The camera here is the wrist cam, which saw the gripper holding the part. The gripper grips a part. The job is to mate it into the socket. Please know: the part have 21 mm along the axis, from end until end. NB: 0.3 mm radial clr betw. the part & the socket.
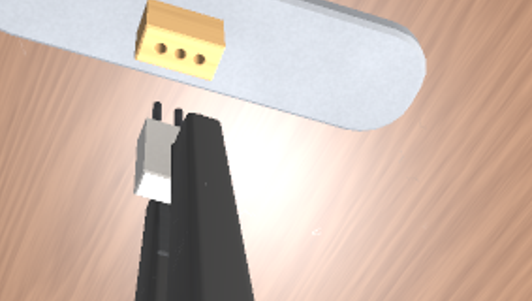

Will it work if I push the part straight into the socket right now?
Yes. It's lined up and straight, so slide it straight in.
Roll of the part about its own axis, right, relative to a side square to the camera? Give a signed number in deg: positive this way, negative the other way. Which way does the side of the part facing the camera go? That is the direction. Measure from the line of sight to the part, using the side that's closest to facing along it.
+19.5
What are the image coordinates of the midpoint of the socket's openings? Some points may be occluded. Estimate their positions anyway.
x=179, y=54
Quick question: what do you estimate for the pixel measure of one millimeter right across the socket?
5.8
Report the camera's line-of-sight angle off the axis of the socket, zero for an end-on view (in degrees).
29.4°
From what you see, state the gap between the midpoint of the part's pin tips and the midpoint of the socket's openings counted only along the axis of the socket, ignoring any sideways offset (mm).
18.1 mm
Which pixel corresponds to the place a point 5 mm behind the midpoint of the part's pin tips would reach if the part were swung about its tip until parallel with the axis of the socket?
x=178, y=129
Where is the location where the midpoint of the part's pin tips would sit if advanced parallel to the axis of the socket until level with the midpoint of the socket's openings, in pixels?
x=178, y=54
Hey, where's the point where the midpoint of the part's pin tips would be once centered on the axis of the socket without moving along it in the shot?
x=179, y=111
